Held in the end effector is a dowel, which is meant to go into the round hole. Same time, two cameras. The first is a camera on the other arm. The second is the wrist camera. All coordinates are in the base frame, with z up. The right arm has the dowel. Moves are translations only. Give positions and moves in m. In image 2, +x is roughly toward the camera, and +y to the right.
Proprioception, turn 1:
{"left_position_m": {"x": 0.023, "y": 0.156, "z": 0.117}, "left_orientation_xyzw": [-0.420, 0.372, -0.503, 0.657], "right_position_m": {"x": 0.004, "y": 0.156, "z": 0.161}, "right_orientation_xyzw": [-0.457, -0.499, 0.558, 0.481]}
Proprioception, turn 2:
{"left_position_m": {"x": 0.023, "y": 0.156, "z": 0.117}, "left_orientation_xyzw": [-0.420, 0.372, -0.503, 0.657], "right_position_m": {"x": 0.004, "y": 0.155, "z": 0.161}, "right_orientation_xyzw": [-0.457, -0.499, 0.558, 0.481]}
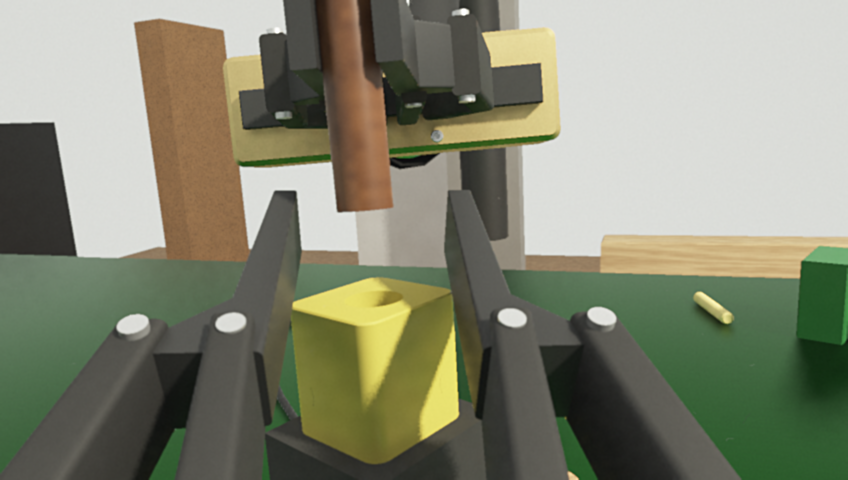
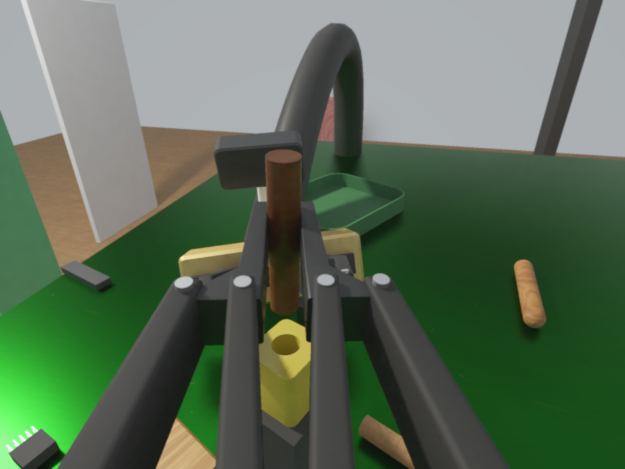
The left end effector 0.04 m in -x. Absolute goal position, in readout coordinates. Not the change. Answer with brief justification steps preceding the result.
Now at {"x": 0.023, "y": 0.156, "z": 0.117}
Move by {"x": -0.040, "y": 0.000, "z": 0.000}
x: 0.023 - 0.040 = -0.017
y: 0.156 + 0.000 = 0.156
z: 0.117 + 0.000 = 0.117
So: {"x": -0.017, "y": 0.156, "z": 0.117}
